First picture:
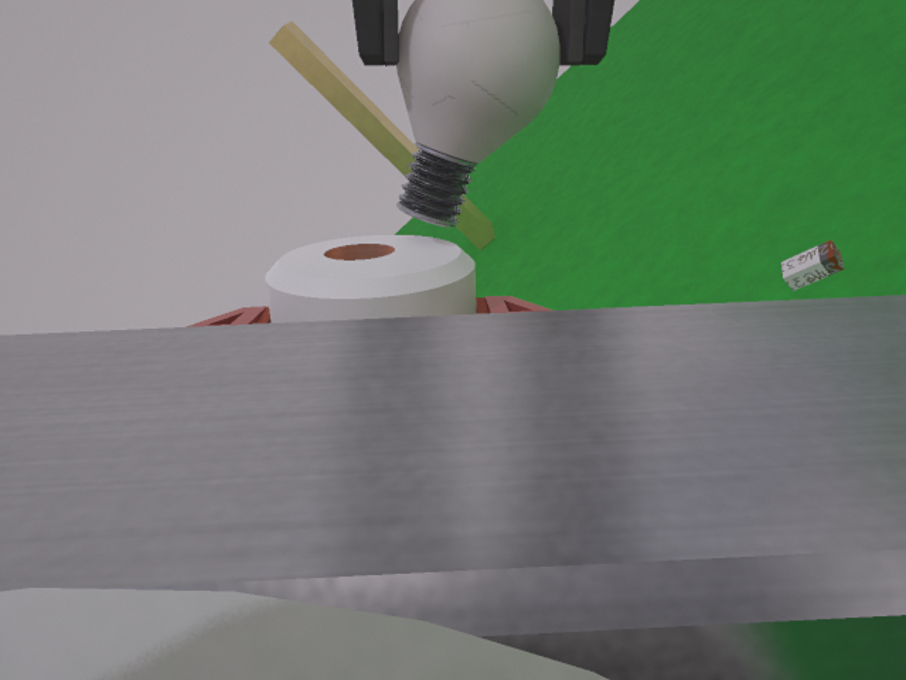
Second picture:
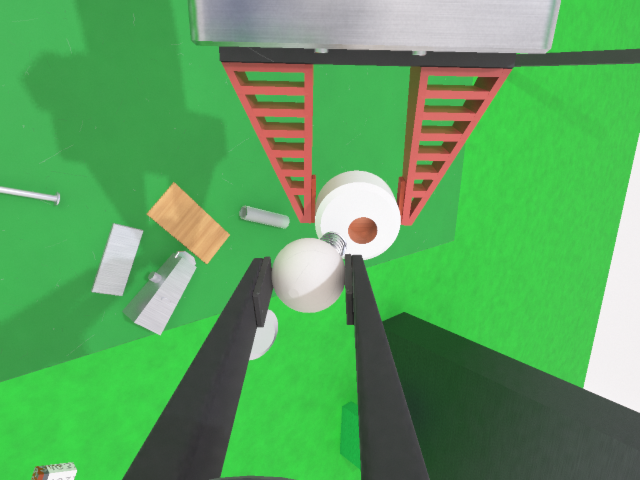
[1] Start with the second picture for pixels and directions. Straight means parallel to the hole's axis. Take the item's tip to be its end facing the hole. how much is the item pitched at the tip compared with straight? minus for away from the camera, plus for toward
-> -3.0°
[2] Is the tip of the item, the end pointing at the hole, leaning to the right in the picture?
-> Yes
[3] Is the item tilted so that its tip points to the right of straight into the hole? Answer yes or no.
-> yes
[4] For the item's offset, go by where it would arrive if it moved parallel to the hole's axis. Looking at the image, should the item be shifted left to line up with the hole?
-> No
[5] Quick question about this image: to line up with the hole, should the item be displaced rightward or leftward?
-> It should be displaced rightward.
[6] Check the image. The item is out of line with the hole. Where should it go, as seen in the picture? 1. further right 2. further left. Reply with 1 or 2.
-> 1
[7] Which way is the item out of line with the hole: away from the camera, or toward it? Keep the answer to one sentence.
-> It is out of line away from the camera.
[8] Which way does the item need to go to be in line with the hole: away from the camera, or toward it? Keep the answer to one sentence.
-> It needs to go toward the camera.
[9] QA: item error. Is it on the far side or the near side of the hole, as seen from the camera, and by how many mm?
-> Far side, 2.2 mm
